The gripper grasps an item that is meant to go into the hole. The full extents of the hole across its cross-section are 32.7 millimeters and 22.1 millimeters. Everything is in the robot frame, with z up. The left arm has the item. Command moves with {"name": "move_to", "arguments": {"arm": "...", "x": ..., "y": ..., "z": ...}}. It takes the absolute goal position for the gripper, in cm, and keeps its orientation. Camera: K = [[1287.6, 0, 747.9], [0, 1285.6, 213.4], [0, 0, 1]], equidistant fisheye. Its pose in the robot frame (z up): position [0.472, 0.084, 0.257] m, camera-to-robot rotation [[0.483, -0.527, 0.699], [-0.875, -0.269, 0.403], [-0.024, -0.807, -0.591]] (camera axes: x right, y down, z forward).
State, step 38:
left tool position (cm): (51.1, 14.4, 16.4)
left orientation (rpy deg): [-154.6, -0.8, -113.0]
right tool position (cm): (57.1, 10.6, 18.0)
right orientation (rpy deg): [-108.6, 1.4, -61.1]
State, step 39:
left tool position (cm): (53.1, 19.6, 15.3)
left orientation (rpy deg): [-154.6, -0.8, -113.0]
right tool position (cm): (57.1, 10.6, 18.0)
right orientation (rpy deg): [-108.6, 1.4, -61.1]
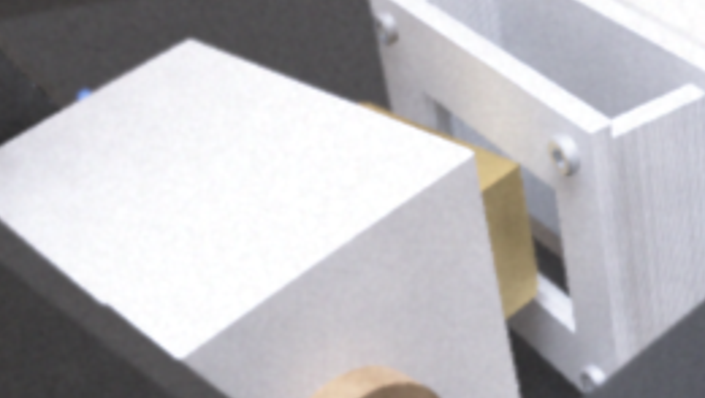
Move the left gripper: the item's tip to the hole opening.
{"name": "move_to", "arguments": {"arm": "left", "x": 53.3, "y": 19.0, "z": 15.1}}
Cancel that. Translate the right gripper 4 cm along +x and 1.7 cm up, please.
{"name": "move_to", "arguments": {"arm": "right", "x": 61.1, "y": 10.6, "z": 19.7}}
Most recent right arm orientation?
[-108.6, 1.4, -61.1]
